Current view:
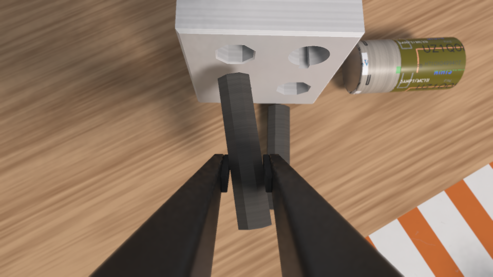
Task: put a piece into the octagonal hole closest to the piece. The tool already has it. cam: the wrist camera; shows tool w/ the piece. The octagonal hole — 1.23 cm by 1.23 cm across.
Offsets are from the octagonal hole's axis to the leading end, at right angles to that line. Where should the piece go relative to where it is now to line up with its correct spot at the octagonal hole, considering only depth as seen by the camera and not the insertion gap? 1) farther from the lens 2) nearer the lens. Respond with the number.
2
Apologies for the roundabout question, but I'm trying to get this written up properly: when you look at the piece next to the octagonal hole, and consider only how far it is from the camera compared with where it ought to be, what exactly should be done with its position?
Move it closer to the camera
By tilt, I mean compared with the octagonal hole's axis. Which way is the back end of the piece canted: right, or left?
It's canted right.
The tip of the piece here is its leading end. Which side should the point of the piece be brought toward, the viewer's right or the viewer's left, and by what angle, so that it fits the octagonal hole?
The viewer's right, 9°
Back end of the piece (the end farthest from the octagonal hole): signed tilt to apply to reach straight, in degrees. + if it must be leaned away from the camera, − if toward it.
-5°
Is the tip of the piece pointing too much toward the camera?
Yes
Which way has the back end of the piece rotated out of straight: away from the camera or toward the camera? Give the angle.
Away from the camera, 5°
